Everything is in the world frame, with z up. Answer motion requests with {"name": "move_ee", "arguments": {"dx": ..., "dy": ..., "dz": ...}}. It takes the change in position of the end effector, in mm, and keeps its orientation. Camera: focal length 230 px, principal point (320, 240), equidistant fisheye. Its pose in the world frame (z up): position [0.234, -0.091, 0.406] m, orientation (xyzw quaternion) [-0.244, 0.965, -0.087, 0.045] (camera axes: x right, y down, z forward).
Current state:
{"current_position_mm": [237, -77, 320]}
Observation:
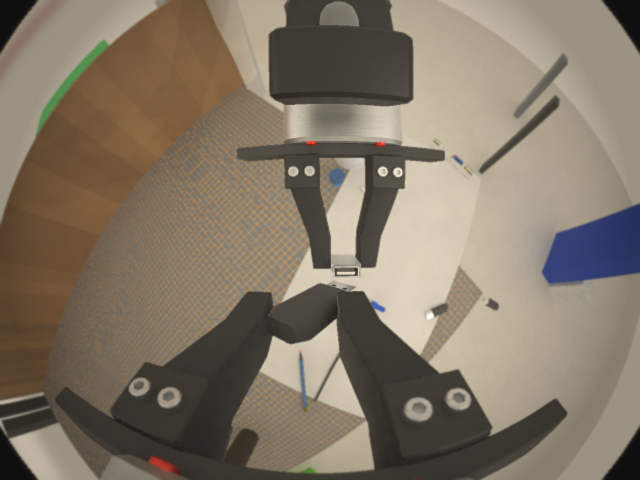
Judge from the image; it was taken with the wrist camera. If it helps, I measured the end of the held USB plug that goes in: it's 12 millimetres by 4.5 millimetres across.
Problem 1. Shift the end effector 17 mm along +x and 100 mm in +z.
{"name": "move_ee", "arguments": {"dx": 17, "dy": 0, "dz": 100}}

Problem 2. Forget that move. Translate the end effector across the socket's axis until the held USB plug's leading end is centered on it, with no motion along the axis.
{"name": "move_ee", "arguments": {"dx": 0, "dy": -4, "dz": 1}}
